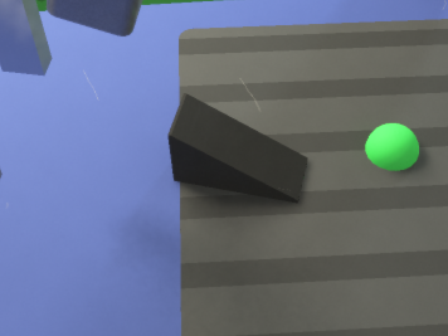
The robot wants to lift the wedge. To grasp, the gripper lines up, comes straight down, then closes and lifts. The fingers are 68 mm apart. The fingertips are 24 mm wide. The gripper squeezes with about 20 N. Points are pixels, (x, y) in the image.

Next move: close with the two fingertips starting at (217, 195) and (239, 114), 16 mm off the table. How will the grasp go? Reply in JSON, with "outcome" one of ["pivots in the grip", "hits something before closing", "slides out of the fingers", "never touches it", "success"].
{"outcome": "success"}
